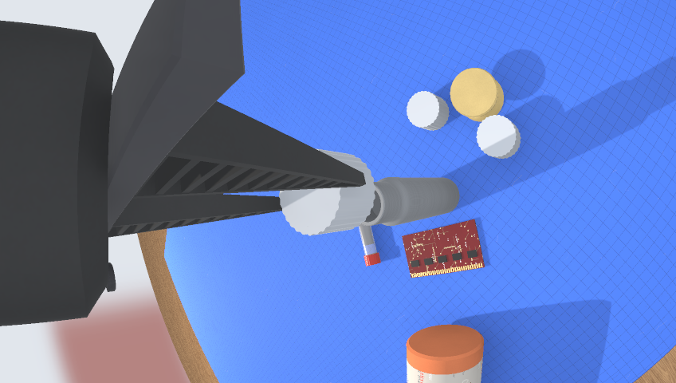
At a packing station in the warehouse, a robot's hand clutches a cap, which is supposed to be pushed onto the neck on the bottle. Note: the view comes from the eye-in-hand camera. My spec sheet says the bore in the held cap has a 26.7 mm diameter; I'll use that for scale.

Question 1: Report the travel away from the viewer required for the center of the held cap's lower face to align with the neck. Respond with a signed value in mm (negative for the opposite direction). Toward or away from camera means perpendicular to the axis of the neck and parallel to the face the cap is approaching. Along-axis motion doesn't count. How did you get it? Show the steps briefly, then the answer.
Leading end at (343, 191), neck at (366, 204)
Gap along the axis ≈ 45.5 mm
Pushed straight on, it lands at (402, 188)
Its miss has a component of 37.4 px toward the viewer
Scale that way ≈ 1.51 px/mm
Offset = 37.4 / 1.51 = 24.8 mm
So: 24.8
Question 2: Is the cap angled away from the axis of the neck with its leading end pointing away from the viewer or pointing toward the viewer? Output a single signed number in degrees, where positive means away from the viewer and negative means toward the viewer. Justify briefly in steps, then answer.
Leading end at (343, 191)
20 mm back along its center line: (307, 191)
If it were straight, that would be at (305, 193)
The difference has a component of 2.6 px toward the viewer
At about 1.84 px/mm, that's 2.6 / 1.84 = 1.4 mm
Its rear end leans asin(1.4 / 20) = 4° that way, so its leading end points away from the viewer
So: 4
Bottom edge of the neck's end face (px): (367, 225)
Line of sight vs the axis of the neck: 38 deg
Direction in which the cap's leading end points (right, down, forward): [0.64, 0.00, 0.77]
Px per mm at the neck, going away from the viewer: 1.4
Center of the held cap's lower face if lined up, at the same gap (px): (304, 210)
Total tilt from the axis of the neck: 4 deg
